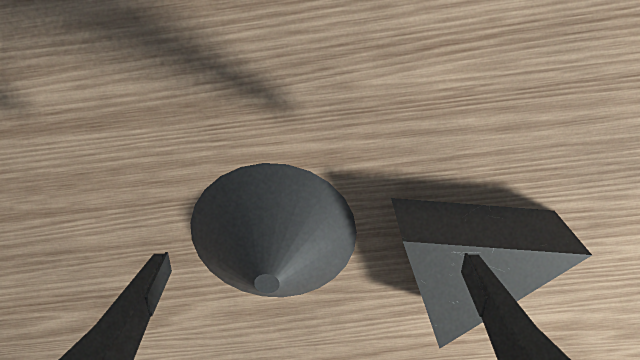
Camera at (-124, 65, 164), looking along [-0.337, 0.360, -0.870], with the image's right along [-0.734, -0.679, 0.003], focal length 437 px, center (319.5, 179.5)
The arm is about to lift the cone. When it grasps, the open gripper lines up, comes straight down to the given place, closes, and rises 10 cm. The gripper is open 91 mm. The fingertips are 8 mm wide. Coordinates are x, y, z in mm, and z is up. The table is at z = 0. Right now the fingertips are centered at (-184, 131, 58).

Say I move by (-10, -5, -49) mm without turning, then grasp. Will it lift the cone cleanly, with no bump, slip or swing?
No.

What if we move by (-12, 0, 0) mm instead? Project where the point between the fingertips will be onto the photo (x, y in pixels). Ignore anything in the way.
(343, 281)

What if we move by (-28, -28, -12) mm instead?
(433, 235)
